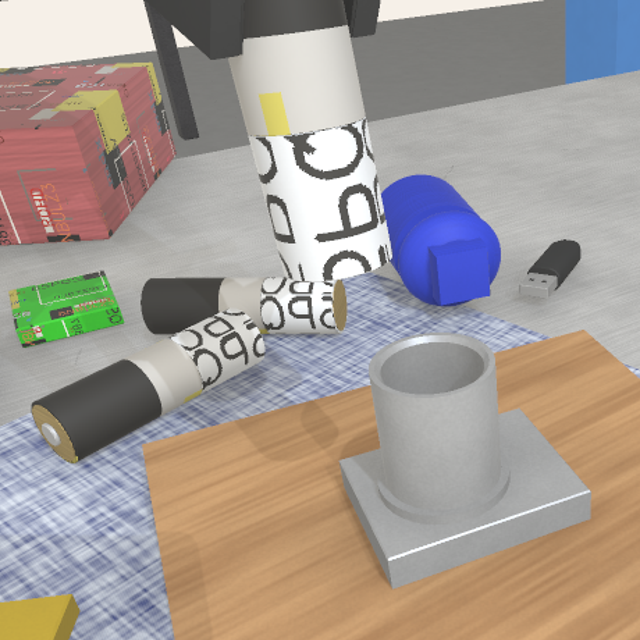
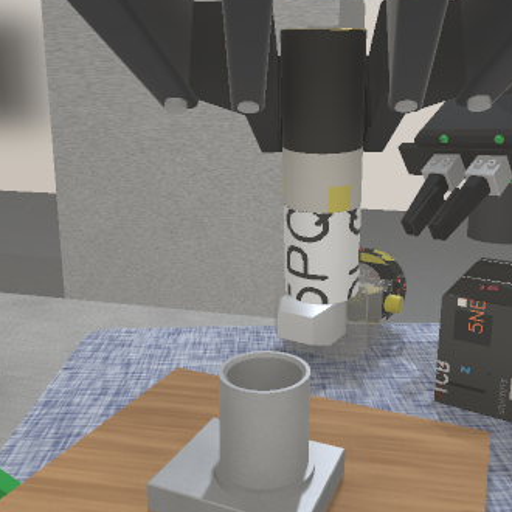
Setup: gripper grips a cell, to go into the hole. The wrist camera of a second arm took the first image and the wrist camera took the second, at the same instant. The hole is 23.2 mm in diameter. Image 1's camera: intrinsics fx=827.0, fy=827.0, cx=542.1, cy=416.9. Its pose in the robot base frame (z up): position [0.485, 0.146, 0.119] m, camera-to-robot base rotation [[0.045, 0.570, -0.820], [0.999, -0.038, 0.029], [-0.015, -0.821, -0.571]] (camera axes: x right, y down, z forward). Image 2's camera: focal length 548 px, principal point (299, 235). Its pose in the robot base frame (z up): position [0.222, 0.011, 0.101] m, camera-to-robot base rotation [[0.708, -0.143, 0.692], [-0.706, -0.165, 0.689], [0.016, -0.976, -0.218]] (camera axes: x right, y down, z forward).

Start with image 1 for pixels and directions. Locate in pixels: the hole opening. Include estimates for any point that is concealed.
(432, 363)
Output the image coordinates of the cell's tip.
(339, 264)
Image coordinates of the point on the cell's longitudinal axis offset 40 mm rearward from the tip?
(288, 41)
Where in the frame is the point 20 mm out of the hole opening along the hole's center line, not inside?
(423, 281)
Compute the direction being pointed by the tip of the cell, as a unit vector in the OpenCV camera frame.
[0.10, 0.88, 0.47]
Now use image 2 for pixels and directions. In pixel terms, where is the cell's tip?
(321, 288)
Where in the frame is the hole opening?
(264, 370)
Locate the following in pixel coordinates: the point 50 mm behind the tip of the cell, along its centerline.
(322, 112)
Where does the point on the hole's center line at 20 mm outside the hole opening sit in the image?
(264, 308)
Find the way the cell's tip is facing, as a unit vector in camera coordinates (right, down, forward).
[0.01, 0.94, 0.35]
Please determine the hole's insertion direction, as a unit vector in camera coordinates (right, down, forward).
[-0.02, 0.98, 0.22]
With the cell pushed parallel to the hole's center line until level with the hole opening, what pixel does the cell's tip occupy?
(319, 378)
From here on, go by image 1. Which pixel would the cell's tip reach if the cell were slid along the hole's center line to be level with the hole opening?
(359, 386)
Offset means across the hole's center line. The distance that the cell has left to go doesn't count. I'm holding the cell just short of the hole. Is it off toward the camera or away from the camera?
It's off toward the camera.
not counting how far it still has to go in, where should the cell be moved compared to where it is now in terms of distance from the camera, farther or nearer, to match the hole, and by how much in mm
farther, 5.9 mm
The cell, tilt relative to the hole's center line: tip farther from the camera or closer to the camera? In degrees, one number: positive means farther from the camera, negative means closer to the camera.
-7
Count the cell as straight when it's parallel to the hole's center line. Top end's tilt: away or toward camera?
away
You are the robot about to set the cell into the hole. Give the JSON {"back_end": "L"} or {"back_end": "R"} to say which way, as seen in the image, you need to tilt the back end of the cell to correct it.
{"back_end": "R"}
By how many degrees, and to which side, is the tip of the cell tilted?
4° to the right
